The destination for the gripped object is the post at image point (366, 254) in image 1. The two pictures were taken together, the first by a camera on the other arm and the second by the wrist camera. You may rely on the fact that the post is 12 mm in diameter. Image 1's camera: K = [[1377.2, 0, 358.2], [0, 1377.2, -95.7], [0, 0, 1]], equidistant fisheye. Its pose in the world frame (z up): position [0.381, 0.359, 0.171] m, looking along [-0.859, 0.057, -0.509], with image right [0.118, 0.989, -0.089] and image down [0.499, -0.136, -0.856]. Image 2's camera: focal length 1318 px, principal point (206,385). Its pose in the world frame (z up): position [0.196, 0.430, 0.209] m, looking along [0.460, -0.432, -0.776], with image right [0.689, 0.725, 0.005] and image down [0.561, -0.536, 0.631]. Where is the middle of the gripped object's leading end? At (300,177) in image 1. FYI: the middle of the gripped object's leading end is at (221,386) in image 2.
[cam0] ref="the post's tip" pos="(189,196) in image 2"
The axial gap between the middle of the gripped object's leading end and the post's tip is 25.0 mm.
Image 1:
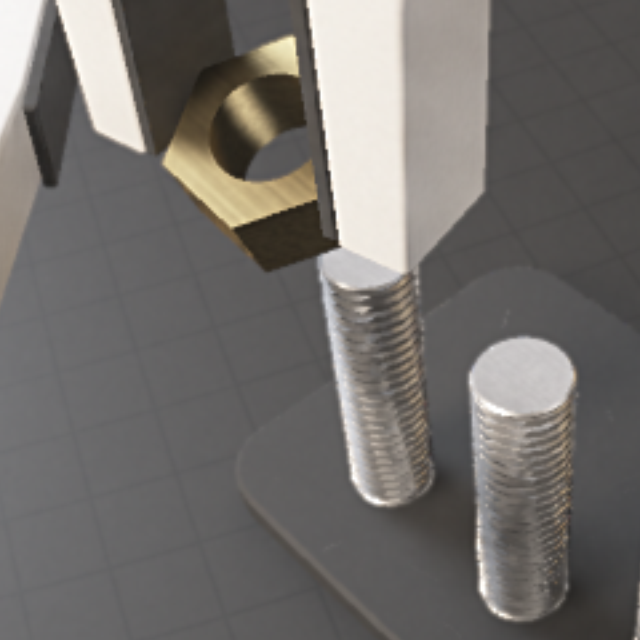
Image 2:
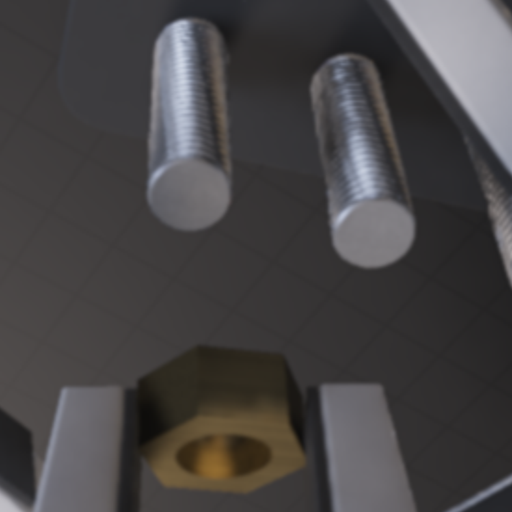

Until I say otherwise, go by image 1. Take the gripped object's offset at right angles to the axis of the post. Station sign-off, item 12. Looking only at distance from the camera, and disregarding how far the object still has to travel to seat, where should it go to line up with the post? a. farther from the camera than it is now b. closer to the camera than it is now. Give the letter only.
a
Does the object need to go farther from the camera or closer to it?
Farther from the camera, by 12.5 mm.
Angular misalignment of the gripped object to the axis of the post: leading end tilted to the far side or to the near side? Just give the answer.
far side
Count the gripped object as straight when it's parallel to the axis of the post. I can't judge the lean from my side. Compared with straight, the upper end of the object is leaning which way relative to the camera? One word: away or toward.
toward
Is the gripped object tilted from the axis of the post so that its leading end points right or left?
right
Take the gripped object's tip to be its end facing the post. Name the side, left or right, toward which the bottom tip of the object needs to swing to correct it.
left
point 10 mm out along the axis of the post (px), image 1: (359,195)
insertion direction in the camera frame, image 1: [0.09, 0.86, 0.51]
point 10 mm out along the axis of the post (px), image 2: (189,236)
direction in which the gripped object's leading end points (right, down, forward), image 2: [-0.03, -0.86, 0.50]
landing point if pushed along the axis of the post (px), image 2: (218,276)
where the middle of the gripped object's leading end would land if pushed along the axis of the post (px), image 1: (326,338)
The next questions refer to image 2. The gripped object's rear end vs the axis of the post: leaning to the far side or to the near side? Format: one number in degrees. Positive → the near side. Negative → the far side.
-21
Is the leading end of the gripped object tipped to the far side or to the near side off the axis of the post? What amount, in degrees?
21° to the near side
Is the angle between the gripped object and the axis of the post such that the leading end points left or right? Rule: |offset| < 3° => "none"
none
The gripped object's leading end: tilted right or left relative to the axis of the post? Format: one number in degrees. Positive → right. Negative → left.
-1
